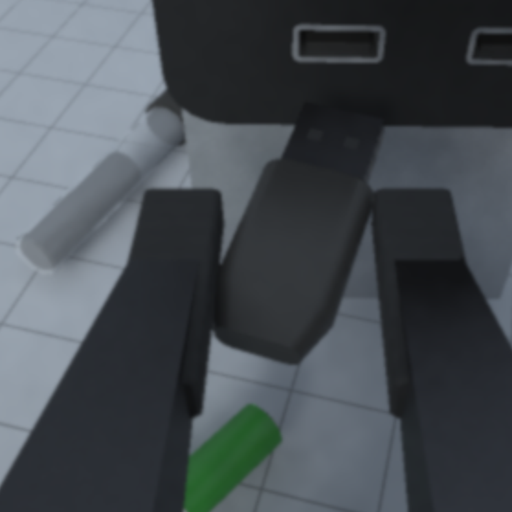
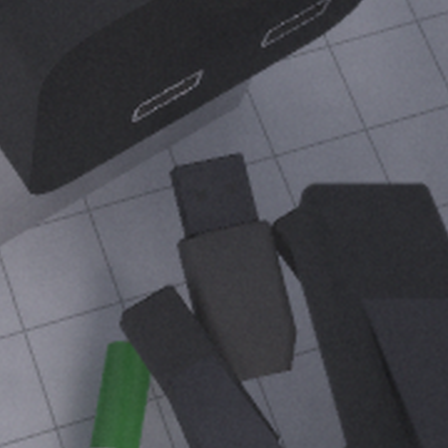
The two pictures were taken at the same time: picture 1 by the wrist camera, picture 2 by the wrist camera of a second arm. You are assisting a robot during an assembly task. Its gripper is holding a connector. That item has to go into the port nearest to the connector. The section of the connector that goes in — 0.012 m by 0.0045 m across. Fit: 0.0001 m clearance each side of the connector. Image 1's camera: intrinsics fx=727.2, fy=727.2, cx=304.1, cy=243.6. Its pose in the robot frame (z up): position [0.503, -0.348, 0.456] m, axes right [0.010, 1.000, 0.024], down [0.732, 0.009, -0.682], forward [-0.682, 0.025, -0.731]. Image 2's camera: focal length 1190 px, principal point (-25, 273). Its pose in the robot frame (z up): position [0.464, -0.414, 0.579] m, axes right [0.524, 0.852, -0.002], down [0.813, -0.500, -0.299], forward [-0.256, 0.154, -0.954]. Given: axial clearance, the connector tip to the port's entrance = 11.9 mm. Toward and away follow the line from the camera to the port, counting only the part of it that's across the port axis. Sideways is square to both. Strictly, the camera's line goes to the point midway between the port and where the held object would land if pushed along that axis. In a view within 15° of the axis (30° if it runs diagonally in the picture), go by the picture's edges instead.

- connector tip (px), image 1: (344, 119)
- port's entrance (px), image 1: (338, 44)
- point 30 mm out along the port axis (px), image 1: (348, 176)
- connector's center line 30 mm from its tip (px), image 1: (276, 295)
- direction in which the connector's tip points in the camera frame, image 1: [0.31, -0.81, 0.49]
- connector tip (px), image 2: (205, 161)
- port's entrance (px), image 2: (167, 96)
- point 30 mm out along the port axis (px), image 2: (272, 240)
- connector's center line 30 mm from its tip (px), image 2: (247, 334)
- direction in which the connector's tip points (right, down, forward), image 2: [-0.22, -0.97, 0.09]
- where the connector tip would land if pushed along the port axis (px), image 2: (165, 107)
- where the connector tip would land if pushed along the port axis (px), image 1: (340, 73)
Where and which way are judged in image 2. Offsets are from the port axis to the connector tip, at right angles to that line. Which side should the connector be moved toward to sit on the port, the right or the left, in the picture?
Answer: right
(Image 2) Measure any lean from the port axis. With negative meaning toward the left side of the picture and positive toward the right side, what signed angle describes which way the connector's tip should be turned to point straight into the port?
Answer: -21°
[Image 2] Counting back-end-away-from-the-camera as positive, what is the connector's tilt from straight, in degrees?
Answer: 4 degrees
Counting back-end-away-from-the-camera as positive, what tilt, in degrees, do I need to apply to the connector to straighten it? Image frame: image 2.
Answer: -4 degrees
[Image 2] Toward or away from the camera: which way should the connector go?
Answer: Toward the camera
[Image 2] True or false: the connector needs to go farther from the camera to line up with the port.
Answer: False
